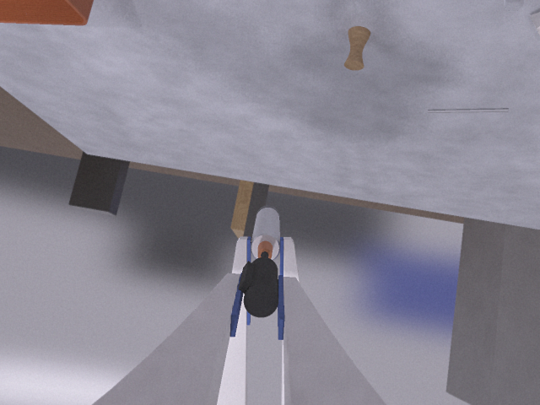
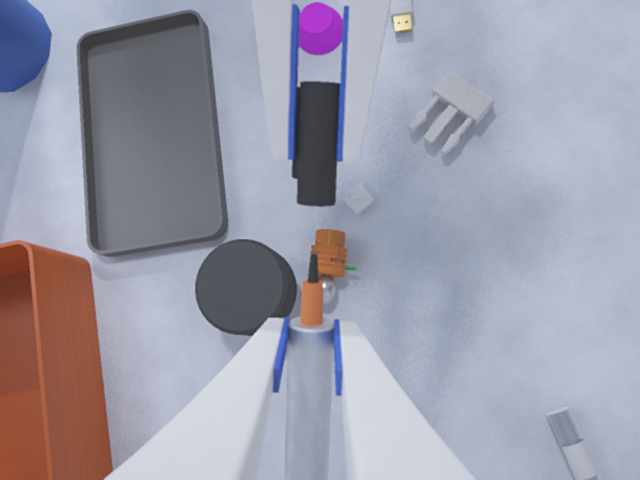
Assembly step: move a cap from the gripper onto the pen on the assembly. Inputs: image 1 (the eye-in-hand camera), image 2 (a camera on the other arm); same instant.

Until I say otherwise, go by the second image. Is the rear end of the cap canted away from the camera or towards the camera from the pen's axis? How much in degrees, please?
0°

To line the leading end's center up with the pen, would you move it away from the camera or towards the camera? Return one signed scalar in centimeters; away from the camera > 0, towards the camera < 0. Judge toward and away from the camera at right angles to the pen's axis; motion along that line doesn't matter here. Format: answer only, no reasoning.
0.00

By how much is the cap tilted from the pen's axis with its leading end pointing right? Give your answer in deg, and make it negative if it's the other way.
0

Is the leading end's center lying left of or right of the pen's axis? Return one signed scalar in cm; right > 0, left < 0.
0.00

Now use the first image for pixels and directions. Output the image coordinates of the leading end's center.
(263, 271)

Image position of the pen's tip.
(264, 260)

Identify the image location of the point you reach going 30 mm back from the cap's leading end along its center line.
(261, 298)

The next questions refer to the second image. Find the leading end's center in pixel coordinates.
(316, 204)

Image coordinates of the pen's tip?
(314, 254)

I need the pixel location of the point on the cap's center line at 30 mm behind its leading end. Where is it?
(320, 91)

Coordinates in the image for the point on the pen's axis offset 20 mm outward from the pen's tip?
(316, 182)

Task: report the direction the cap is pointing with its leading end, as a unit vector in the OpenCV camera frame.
[-0.04, 0.98, 0.19]

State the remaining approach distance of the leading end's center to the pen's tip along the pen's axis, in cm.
1.42 cm

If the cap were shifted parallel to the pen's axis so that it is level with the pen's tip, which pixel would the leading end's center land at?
(314, 254)

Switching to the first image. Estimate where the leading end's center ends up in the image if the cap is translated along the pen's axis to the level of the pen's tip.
(264, 260)
